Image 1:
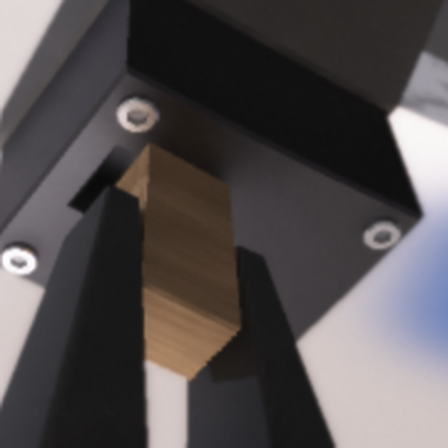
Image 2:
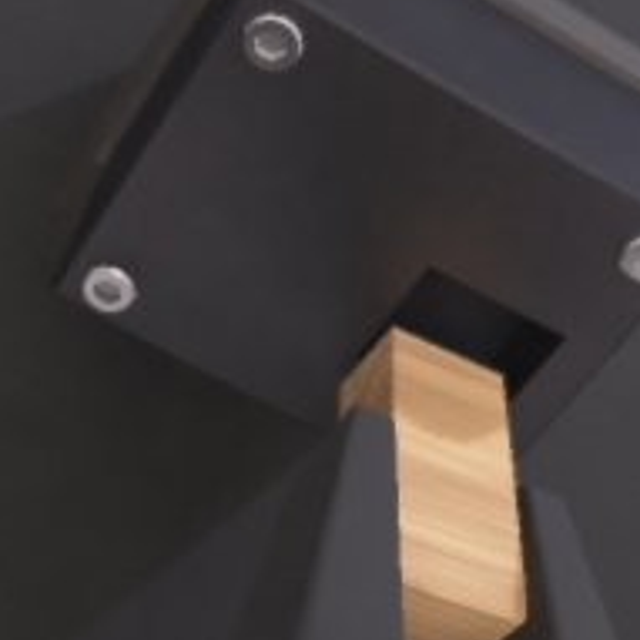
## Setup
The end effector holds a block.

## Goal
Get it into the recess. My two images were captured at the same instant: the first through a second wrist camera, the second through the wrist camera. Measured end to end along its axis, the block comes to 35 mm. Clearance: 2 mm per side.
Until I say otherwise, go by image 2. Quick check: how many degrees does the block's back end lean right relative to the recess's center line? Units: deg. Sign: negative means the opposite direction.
+1
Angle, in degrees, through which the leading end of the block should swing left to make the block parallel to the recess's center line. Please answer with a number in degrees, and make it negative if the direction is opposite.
-1
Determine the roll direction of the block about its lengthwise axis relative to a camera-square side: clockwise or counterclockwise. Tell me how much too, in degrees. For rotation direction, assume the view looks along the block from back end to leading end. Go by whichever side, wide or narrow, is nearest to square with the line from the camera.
Clockwise, 34°
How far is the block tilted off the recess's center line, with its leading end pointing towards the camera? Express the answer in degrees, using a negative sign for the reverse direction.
+6
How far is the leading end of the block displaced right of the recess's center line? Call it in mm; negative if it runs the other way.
-4.6
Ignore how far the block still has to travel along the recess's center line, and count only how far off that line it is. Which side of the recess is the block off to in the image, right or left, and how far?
Left, 4.6 mm
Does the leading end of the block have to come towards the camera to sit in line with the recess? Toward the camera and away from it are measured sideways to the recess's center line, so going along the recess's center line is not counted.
Yes
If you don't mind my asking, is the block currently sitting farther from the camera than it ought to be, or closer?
farther
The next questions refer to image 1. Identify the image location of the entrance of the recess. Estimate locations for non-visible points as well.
(141, 200)
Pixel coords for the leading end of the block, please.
(170, 187)
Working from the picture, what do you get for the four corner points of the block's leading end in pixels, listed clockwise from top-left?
(151, 144), (224, 184), (188, 228), (115, 189)
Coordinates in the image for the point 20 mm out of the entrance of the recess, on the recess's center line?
(139, 288)
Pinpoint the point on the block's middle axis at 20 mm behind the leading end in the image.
(168, 263)
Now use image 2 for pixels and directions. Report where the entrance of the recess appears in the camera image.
(461, 348)
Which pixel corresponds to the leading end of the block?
(421, 379)
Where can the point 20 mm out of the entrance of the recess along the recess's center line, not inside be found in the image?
(466, 463)
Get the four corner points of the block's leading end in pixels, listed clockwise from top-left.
(394, 328), (495, 374), (446, 426), (346, 383)
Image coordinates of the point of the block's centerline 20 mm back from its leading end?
(425, 510)
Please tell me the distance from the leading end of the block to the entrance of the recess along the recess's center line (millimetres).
1.1 mm
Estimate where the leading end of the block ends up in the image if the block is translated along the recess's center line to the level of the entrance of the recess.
(421, 373)
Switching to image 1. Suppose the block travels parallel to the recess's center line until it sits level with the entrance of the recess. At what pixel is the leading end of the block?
(170, 183)
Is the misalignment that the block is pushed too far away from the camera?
No
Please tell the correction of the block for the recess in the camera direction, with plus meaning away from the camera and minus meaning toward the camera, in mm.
+3.7 mm
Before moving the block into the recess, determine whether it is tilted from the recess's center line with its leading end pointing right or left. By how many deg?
Right, 1°
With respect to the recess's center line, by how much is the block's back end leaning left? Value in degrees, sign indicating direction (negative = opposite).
+1
